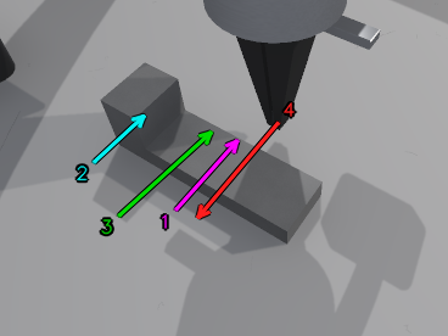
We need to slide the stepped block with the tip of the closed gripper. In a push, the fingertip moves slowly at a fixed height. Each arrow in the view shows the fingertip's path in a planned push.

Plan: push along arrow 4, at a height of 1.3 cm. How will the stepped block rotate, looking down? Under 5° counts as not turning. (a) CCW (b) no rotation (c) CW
c
